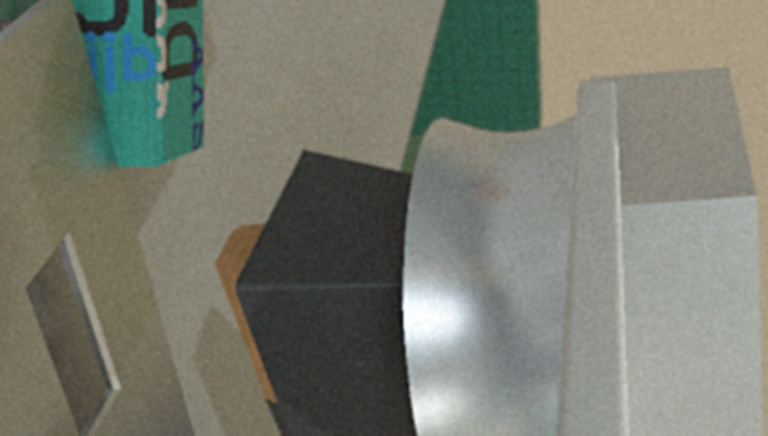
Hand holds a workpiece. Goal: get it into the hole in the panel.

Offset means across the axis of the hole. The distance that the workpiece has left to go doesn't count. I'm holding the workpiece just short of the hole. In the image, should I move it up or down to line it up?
down
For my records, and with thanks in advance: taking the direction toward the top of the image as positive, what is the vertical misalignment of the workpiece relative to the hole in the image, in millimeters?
+4.1 mm
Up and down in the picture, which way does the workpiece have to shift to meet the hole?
Down
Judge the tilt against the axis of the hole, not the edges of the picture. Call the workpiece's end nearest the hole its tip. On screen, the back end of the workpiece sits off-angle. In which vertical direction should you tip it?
Down
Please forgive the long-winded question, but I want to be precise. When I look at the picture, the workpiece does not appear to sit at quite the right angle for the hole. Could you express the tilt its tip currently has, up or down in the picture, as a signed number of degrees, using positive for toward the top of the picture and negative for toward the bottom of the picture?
-4°
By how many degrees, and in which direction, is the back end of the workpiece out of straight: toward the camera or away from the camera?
5°, toward the camera
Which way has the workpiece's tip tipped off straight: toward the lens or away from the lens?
Away from the lens, by 5°.
